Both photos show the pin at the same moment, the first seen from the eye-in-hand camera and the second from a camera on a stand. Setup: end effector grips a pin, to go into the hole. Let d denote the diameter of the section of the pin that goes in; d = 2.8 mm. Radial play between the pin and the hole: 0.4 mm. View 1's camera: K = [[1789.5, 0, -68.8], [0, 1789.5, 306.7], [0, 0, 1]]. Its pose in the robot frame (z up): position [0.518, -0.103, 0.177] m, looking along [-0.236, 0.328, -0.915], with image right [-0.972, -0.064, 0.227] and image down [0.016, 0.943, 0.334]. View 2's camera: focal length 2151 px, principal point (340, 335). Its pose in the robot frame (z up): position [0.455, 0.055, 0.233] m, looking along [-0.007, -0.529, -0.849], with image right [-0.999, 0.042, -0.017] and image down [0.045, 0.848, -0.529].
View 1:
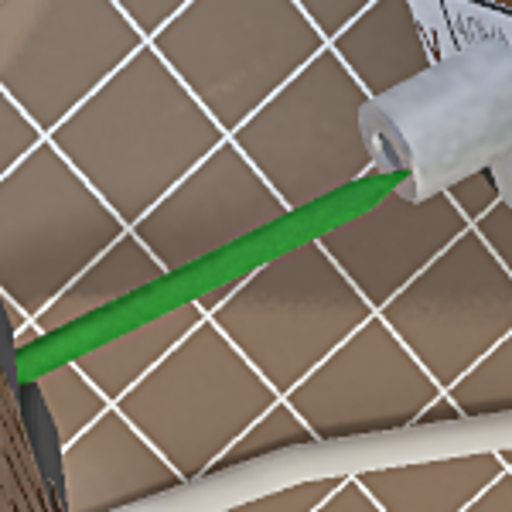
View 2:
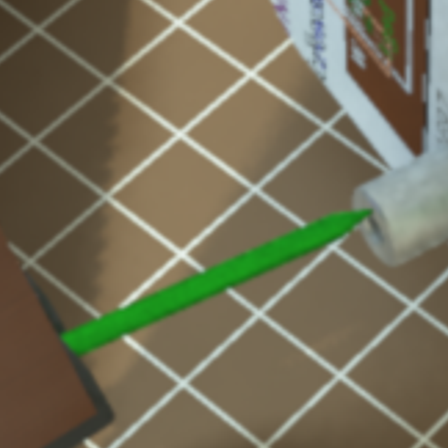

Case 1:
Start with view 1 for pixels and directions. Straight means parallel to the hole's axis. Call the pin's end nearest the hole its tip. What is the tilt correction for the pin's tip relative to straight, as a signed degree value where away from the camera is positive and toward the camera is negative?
-2°
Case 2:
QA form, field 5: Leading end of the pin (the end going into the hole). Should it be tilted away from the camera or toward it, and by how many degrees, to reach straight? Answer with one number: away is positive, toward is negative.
-2°
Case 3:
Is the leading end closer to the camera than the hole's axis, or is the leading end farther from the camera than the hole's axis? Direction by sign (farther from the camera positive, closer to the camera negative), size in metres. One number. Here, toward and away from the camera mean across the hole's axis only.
-0.003
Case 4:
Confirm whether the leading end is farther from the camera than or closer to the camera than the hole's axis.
Closer
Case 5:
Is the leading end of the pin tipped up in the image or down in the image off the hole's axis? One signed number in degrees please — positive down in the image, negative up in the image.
+2
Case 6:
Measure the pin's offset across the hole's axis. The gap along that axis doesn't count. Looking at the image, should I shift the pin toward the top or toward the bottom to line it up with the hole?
Shift it toward the top of the image.
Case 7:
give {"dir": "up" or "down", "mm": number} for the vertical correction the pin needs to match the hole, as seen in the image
{"dir": "up", "mm": 2}
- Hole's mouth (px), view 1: (387, 154)
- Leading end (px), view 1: (409, 171)
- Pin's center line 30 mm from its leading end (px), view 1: (63, 345)
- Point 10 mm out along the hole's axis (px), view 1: (277, 214)
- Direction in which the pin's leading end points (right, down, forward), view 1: [0.89, -0.44, 0.08]
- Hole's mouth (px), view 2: (373, 229)
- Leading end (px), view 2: (372, 210)
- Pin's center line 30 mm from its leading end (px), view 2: (103, 330)
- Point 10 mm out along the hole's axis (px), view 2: (289, 272)
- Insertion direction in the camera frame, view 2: [0.85, -0.45, 0.26]
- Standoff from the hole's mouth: 0.000 m
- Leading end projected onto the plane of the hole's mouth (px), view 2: (374, 209)
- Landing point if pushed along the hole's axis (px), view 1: (411, 170)
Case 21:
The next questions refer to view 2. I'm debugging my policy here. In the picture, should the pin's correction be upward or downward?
Downward
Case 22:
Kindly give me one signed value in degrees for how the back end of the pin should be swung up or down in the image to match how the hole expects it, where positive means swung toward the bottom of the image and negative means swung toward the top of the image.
+3°
